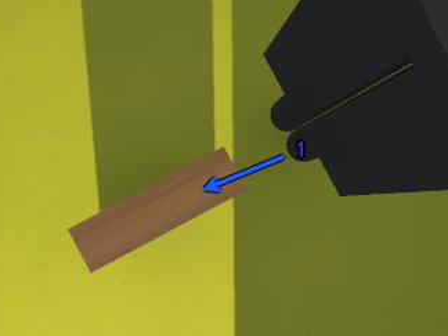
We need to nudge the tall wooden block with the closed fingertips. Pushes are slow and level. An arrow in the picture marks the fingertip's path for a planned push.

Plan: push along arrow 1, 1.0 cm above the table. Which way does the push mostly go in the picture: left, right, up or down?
left

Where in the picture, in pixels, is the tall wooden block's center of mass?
(157, 209)

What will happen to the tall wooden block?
It slides along with almost no turn.
